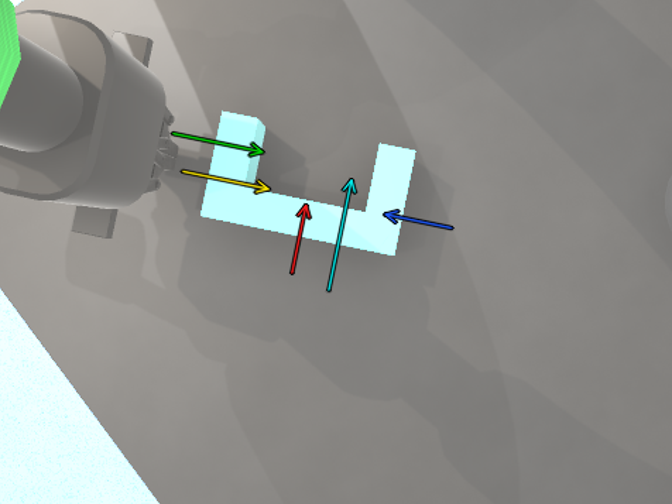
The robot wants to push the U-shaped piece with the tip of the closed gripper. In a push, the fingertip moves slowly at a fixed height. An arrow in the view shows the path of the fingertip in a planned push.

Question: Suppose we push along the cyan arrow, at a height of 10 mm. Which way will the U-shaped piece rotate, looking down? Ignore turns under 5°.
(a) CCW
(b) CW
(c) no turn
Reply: a
